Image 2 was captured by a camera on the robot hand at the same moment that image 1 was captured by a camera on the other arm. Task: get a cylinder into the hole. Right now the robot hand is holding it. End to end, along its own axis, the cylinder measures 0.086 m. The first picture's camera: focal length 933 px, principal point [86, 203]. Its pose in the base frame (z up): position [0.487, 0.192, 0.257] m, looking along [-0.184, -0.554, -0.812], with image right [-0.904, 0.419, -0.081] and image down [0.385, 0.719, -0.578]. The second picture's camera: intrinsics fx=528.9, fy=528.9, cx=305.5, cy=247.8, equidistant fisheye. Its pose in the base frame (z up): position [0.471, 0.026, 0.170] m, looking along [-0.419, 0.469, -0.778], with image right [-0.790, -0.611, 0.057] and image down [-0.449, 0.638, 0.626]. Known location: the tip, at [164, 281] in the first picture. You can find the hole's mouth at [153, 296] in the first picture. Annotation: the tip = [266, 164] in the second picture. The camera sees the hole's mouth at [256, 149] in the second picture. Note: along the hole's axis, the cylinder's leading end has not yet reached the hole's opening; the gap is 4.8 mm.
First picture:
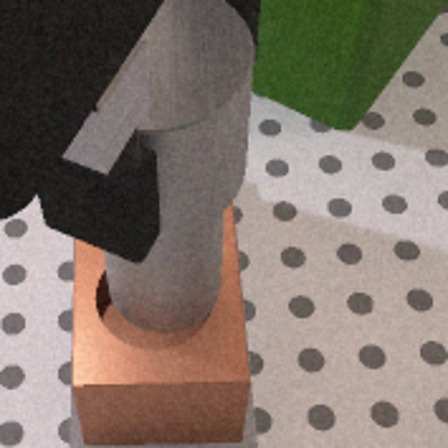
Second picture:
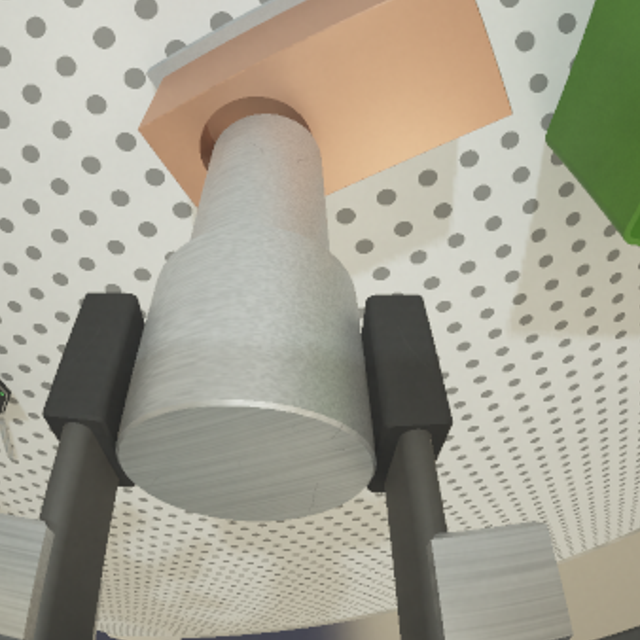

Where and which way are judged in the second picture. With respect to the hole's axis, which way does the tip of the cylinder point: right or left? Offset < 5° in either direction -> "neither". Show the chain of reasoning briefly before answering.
Tip at [266, 164]
50 mm back along its center line: [255, 299]
If it were straight, that would be at [265, 299]
The difference has a component of 9.9 px left
At about 5.42 px/mm, that's 9.9 / 5.42 = 1.8 mm
Its tail end leans asin(1.8 / 50) = 2° that way, so its tip points right
Answer: neither
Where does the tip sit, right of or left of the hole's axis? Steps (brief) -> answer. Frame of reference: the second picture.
Tip at [266, 164], hole at [256, 149]
Gap along the axis ≈ 4.8 mm
Pushed straight in, it lands at [266, 155]
Its miss has a component of 10.3 px right
Scale that way ≈ 3.75 px/mm
Offset = 10.3 / 3.75 = 2.7 mm
Answer: Right
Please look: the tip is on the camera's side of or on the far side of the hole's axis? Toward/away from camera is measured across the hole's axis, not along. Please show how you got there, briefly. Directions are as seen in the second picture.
The second picture: tip at [266, 164], hole at [256, 149]
The first picture: tip at [164, 281], hole at [153, 296]
Let g be the gap along the axis, d the offset away from the second picture's camera, and s the offset to the right in the second picture
s ≈ 2.7 mm
In the second picture it looks 3.7 mm out along the axis: 0.47 g + 0.88 d - 0.02 s = 3.7
In the first picture it looks 3.6 mm out along the axis: 0.5 g - 0.45 d + 0.74 s = 3.6
Solving: g = 4.8 mm, d = 1.7 mm
Answer: Far side
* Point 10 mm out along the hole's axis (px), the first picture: [153, 276]
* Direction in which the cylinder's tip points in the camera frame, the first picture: [0.10, 0.55, 0.83]
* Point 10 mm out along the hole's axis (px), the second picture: [255, 168]
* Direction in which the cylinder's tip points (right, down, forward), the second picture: [-0.02, -0.63, 0.78]
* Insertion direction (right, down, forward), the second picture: [-0.06, -0.63, 0.78]
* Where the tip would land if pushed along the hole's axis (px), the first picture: [164, 291]
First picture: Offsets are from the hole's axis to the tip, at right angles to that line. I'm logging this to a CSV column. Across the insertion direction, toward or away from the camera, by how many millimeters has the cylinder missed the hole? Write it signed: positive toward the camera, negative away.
-1.5
